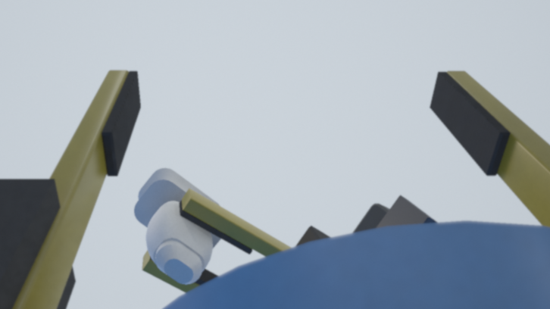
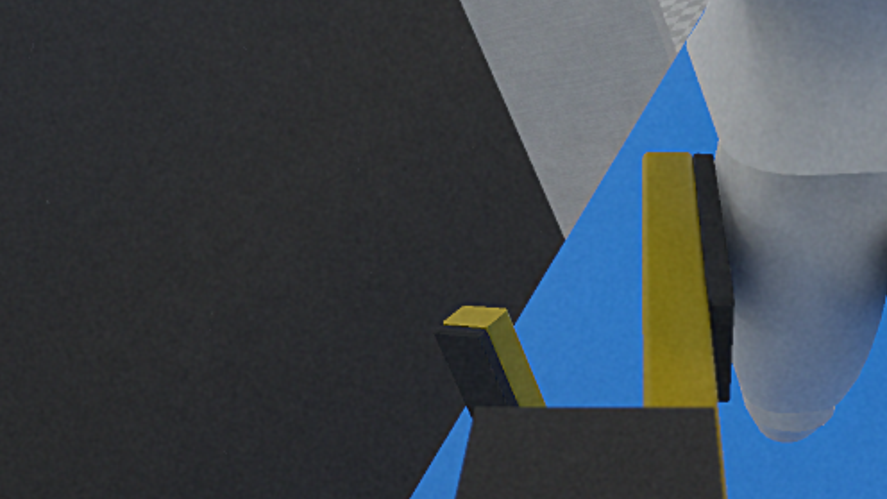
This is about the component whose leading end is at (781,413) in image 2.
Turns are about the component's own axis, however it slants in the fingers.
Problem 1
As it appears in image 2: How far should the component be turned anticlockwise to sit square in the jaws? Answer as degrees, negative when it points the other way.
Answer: -5.3

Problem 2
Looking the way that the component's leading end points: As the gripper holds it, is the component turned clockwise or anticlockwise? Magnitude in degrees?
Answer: 5.3 degrees anticlockwise
